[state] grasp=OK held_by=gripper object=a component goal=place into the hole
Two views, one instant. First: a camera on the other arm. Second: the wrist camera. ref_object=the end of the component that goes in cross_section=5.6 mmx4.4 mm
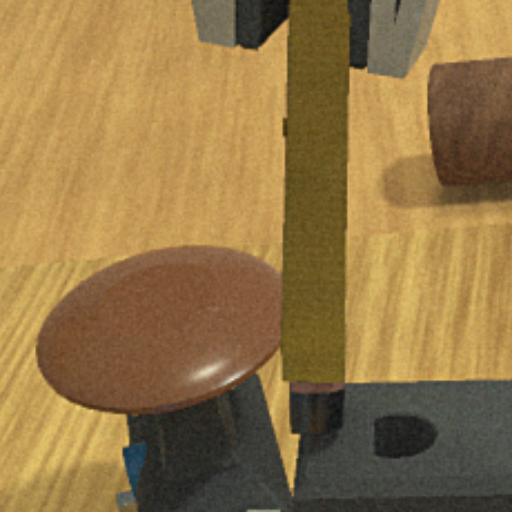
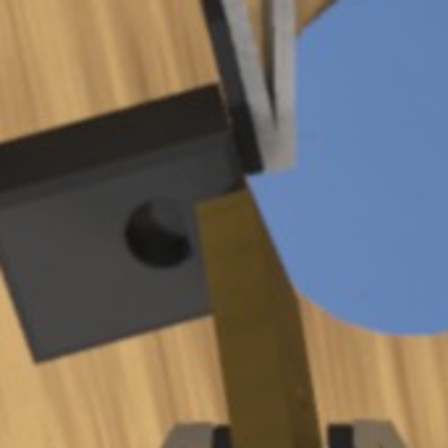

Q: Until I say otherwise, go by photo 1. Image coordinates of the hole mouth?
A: [397, 434]
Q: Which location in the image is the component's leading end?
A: [309, 425]
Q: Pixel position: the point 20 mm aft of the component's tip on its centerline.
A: [314, 176]
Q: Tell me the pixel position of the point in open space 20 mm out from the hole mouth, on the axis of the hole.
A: [387, 210]
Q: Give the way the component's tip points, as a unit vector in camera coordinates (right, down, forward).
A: [-0.05, 0.96, 0.29]
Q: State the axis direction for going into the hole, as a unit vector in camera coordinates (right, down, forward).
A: [0.01, 0.82, 0.57]
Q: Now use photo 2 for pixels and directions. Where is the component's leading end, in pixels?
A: [242, 214]
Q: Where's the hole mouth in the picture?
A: [162, 233]
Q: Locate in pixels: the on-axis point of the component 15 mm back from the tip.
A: [261, 332]
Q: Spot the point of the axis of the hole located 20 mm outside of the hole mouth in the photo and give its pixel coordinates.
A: [175, 327]
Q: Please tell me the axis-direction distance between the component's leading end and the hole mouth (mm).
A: 1.2
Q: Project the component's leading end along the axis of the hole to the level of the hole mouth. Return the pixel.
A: [241, 209]
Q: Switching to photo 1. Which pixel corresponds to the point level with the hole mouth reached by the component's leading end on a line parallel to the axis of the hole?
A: [310, 437]
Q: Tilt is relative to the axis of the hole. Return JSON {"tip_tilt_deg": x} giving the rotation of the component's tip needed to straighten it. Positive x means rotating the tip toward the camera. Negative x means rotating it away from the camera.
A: {"tip_tilt_deg": -18}
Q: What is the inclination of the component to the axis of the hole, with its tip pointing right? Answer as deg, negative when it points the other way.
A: -5
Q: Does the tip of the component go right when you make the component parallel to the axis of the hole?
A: yes
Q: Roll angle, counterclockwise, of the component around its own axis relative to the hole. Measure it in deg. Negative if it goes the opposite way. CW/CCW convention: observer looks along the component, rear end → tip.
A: +6
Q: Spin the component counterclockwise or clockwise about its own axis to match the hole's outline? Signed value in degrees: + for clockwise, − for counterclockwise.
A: +6
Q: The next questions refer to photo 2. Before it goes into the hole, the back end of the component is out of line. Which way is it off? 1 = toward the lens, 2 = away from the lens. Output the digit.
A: 2
